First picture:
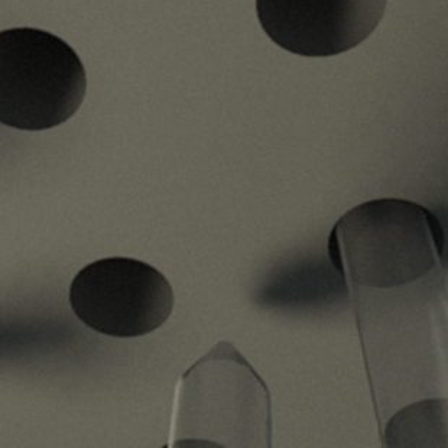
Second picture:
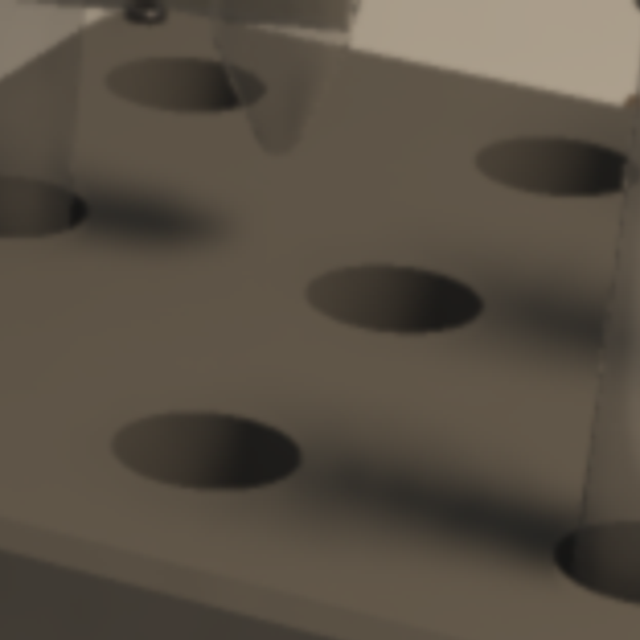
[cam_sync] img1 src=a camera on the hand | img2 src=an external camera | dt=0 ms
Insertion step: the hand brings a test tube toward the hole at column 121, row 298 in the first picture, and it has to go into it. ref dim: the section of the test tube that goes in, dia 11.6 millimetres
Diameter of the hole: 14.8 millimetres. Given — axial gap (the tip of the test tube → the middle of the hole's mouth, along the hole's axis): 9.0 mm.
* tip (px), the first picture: x=225, y=349
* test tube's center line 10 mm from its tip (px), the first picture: x=222, y=397
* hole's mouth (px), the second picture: x=394, y=298
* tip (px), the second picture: x=278, y=146
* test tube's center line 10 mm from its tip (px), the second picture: x=281, y=38
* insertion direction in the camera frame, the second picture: [-0.03, 0.85, 0.53]
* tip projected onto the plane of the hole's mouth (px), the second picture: x=269, y=247
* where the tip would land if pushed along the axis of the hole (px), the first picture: x=223, y=303
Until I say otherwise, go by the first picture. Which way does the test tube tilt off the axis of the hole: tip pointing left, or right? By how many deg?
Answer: right, 4°
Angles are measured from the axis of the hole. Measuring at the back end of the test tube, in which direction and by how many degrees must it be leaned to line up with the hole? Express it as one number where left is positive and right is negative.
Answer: -4°
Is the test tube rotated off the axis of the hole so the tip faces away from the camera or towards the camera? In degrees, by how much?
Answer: away, 9°
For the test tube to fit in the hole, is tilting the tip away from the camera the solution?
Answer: No
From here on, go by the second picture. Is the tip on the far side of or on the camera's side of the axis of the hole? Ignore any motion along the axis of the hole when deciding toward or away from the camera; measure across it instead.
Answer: far side
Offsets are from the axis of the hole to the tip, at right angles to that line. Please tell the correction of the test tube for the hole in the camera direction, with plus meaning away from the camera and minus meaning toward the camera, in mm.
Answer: -9 mm
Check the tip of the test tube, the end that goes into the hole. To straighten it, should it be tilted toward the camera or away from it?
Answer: Toward the camera
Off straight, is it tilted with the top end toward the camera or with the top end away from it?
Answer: Top toward
